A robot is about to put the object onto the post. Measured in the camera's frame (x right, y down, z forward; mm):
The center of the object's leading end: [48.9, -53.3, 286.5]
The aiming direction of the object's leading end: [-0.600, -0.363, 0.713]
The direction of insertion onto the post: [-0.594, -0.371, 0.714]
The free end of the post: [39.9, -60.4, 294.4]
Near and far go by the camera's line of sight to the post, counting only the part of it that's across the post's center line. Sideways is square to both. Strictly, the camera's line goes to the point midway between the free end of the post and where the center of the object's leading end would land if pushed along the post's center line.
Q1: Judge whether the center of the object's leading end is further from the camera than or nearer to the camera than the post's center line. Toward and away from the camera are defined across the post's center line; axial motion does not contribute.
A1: further
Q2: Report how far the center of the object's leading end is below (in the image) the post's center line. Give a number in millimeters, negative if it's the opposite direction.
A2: +2.0
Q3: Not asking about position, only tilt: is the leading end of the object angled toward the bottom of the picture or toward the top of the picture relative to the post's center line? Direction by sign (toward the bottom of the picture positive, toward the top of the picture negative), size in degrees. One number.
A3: 0
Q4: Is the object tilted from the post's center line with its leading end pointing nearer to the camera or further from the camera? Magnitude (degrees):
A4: 0°
